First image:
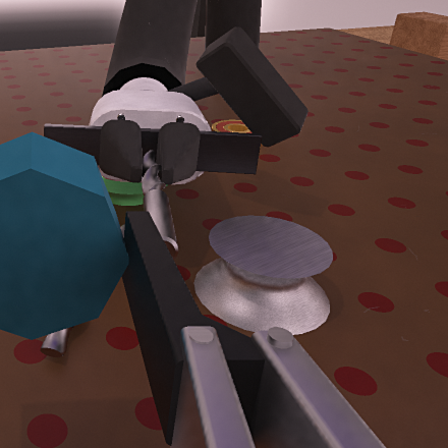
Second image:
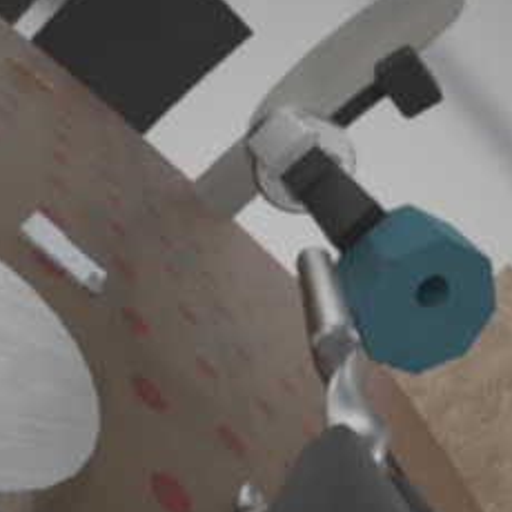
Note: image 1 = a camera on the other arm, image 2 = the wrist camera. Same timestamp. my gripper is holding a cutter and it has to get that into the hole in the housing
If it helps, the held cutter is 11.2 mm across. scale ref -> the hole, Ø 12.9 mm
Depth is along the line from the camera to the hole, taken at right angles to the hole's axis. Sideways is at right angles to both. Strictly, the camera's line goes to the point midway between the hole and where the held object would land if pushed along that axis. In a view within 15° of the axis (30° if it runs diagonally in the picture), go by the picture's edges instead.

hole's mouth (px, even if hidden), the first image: (51, 199)
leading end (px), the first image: (162, 251)
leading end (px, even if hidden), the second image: (313, 262)
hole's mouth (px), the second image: (432, 292)
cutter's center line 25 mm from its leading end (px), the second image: (323, 297)
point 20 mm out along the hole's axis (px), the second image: (458, 323)
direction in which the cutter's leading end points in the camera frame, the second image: [0.00, -0.54, 0.84]
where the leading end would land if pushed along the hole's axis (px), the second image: (311, 259)
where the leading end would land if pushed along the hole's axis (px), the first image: (163, 255)
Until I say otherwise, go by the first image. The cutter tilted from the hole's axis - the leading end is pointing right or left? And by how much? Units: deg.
8 degrees left
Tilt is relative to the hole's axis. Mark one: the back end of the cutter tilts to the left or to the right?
right
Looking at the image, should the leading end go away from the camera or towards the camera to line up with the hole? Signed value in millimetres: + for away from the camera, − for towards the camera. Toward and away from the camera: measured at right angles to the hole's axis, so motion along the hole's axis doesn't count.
-31.7
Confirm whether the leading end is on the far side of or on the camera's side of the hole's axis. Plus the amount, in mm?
31.7 mm to the far side
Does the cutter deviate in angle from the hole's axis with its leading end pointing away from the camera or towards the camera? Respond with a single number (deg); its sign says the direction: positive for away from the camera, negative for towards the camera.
-6
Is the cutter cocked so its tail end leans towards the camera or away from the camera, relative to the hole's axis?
away
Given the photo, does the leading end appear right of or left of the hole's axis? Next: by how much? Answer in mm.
32.6 mm right
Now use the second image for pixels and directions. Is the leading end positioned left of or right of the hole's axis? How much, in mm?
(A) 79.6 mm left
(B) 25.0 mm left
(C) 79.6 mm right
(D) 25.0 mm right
B
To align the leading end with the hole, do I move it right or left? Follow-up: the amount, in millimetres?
25.0 mm right
